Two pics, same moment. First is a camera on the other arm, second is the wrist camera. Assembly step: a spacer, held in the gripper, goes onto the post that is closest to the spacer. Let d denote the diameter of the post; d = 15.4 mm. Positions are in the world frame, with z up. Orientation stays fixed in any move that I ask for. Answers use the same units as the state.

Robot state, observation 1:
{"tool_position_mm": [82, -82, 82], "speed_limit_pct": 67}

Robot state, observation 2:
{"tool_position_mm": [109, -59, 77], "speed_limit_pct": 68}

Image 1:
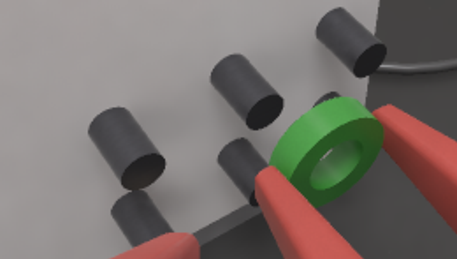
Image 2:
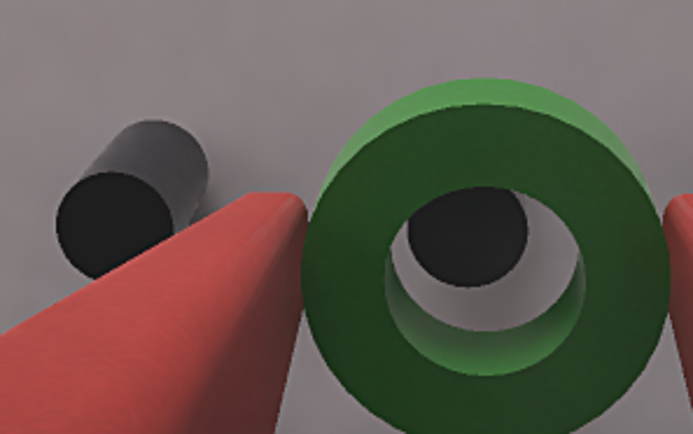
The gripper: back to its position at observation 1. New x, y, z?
[82, -82, 82]

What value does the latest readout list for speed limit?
68%
